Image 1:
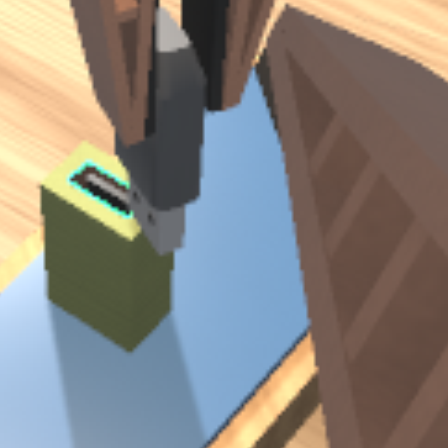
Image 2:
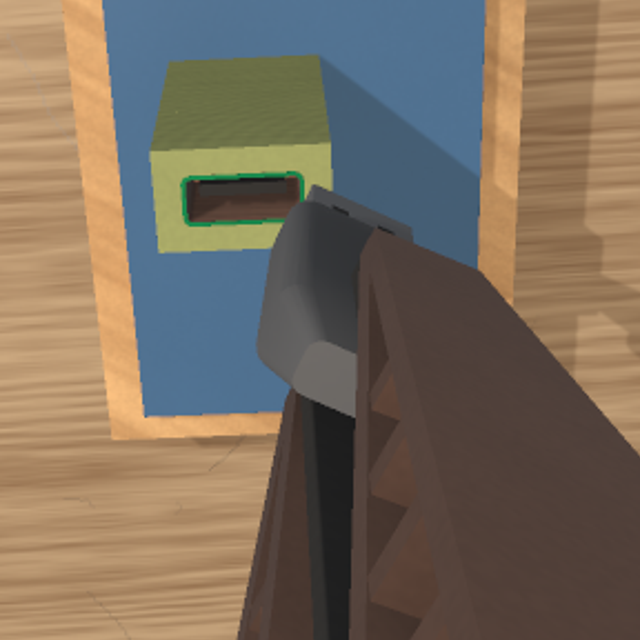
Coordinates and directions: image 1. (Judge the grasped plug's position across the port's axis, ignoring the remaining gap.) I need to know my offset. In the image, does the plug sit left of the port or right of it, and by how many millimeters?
Right of it, 8 mm

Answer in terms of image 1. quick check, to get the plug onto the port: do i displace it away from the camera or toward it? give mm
away from the camera, 9 mm

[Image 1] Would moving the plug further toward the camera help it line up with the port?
No

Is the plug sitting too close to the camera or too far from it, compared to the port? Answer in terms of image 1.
Too close

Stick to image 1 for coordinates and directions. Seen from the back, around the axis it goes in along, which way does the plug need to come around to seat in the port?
Counterclockwise

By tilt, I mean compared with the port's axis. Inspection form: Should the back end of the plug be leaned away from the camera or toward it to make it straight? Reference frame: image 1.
The back end should be leaned 5.9° toward the camera.

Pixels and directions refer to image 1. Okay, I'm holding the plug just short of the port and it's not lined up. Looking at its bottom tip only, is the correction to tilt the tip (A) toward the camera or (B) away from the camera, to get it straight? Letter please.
B
